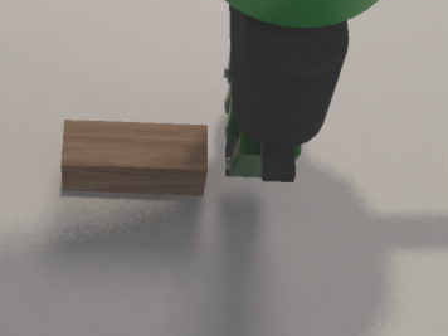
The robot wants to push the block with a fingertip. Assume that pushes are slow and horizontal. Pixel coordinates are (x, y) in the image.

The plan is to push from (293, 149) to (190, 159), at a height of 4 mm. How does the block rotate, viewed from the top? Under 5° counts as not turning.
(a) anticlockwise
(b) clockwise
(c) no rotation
c

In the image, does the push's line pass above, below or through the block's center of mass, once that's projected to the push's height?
Through it
